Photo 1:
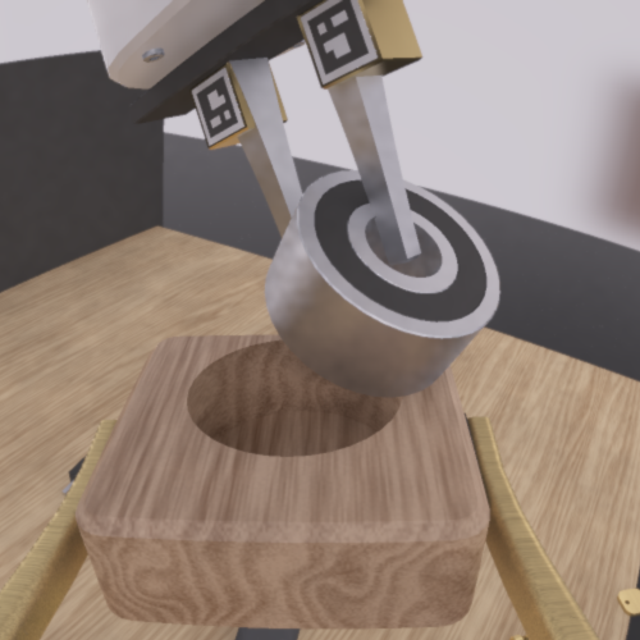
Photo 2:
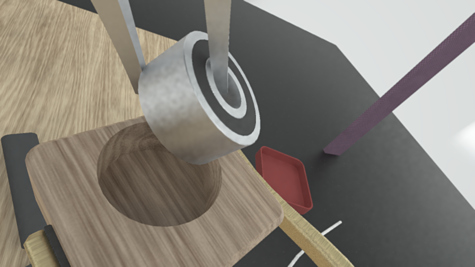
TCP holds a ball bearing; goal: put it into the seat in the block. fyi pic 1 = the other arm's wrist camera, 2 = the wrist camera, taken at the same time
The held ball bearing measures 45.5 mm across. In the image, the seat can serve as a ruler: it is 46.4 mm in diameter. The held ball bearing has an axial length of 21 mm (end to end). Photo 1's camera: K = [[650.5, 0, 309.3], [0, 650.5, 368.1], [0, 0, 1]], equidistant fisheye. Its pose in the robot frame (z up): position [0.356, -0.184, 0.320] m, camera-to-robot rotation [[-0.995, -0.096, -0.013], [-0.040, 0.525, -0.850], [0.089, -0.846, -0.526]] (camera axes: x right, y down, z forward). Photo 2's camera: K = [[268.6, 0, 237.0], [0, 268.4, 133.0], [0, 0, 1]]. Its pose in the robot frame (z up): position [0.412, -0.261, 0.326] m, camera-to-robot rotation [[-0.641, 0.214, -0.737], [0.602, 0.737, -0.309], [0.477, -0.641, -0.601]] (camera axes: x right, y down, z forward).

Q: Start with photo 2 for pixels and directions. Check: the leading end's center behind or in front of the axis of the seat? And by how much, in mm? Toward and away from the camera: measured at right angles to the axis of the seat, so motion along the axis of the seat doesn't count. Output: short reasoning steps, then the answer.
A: Photo 2: leading end at x=185, y=111, seat at x=165, y=167
Photo 1: leading end at x=362, y=309, seat at x=294, y=389
Let g be the gap along the axis, d the offset away from photo 2's camera, and s the offset to the right in photo 2
s ≈ -0.1 mm
In photo 2 it looks 23.7 mm out along the axis: 0.56 g + 0.83 d = 23.7
In photo 1 it looks 16.9 mm out along the axis: 0.84 g + 0.32 d - 0.43 s = 16.9
Solving: g = 12.4 mm, d = 20.2 mm
Answer: behind, 20.2 mm
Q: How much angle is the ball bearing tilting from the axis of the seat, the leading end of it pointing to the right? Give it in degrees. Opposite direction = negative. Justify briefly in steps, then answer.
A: Leading end at x=185, y=111
20 mm back along its center line: x=224, y=89
If it were straight, that would be at x=199, y=72
The difference has a component of 29.5 px to the right
At about 2.79 px/mm, that's 29.5 / 2.79 = 10.6 mm
Its back end leans asin(10.6 / 20) = 32° that way, so its leading end points to the left
Answer: -32
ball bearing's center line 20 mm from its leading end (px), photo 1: x=401, y=249
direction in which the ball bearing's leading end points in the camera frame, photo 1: [-0.34, 0.54, 0.77]
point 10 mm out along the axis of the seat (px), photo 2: x=170, y=152
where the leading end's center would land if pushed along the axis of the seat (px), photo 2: x=178, y=130
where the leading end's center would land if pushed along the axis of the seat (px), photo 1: x=362, y=357
